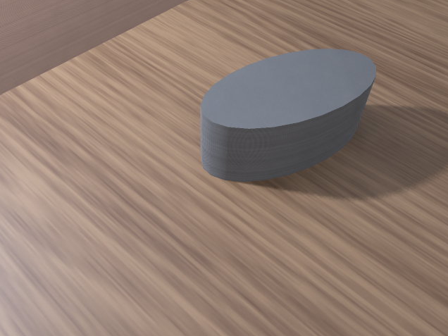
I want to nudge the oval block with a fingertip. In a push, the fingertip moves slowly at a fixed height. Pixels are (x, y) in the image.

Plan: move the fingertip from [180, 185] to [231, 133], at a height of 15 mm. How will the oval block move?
It slides, and turns clockwise by about 15° (seen from above).
